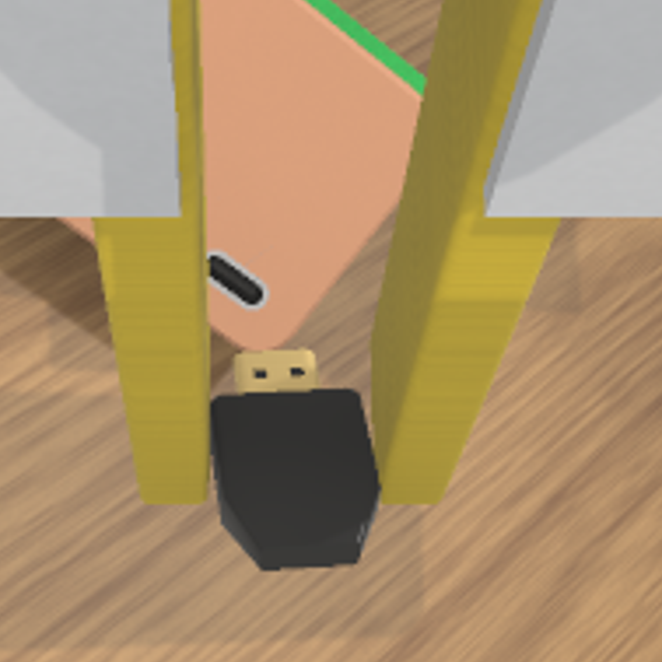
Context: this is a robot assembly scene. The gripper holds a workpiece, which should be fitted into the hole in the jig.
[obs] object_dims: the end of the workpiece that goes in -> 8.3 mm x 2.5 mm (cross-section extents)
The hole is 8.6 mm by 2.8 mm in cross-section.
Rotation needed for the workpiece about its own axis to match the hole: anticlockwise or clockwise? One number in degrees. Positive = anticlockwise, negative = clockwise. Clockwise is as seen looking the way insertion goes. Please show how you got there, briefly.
Across its tip, its midline runs from [232, 359] to [313, 355]
Matched to the hole, that would run from [242, 341] to [303, 373]
So it's rolled about 37° anticlockwise
So: -37
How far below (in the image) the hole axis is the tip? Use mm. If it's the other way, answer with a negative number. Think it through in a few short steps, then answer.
Tip at [273, 357], hole at [233, 280]
Gap along the axis ≈ 41.2 mm
Pushed straight in, it lands at [248, 260]
Its miss has a component of 19.9 px toward the top of the picture
Scale that way ≈ 8.01 px/mm
Offset = 19.9 / 8.01 = 2.5 mm
So: -2.5
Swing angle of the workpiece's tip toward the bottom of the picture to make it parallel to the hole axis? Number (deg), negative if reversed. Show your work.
Tip at [273, 357]
20 mm back along its center line: [302, 512]
If it were straight, that would be at [289, 423]
The difference has a component of 98.8 px toward the bottom of the picture
At about 10.35 px/mm, that's 98.8 / 10.35 = 9.5 mm
Its tail end leans asin(9.5 / 20) = 28° that way, so its tip points toward the top of the picture
So: 28
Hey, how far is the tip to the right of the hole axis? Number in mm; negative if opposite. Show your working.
Tip at [273, 357], hole at [233, 280]
Gap along the axis ≈ 41.2 mm
Pushed straight in, it lands at [248, 260]
Its miss has a component of 14.9 px to the right
Scale that way ≈ 8.1 px/mm
Offset = 14.9 / 8.1 = 1.8 mm
So: 1.8
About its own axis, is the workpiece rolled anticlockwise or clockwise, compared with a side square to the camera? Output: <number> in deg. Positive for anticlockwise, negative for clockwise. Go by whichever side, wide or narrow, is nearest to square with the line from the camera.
-12
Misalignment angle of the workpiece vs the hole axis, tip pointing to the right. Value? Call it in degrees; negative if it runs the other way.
-4
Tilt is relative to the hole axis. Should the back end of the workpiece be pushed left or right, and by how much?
Left, 4°
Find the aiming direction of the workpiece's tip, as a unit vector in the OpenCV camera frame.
[-0.12, -0.79, 0.60]
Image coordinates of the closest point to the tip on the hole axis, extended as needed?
[254, 381]
